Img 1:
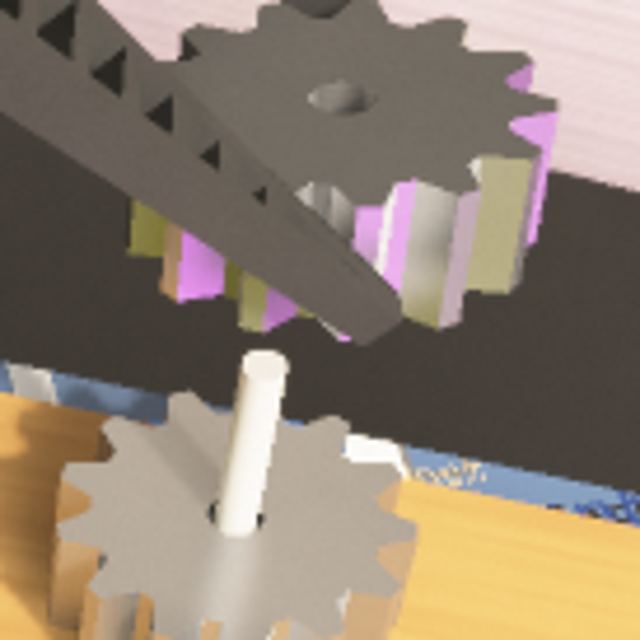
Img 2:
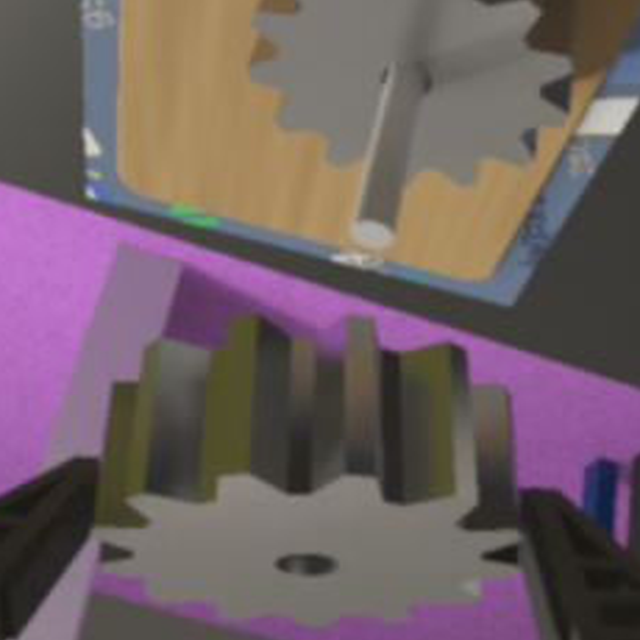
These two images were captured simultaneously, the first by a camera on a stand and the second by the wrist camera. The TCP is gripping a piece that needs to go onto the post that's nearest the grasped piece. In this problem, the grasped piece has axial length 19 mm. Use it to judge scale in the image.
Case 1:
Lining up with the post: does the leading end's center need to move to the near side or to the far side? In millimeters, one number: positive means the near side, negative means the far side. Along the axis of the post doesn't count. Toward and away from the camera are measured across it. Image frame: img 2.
+4.6

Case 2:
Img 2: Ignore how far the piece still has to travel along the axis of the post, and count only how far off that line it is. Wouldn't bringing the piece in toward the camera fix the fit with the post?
Yes

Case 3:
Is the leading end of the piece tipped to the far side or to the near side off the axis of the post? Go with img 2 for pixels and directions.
Far side

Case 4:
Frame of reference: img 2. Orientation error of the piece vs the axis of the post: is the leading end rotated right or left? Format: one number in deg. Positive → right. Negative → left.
-9.7
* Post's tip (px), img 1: (264, 365)
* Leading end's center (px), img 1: (325, 229)
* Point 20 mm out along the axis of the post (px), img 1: (284, 259)
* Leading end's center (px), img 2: (309, 425)
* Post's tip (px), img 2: (371, 235)
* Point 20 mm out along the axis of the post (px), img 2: (345, 356)
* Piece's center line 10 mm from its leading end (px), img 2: (308, 495)
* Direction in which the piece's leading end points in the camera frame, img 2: [-0.05, -0.84, 0.54]
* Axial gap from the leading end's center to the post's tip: 28.7 mm
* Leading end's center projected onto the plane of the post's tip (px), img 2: (349, 249)
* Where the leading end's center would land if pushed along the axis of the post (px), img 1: (294, 383)
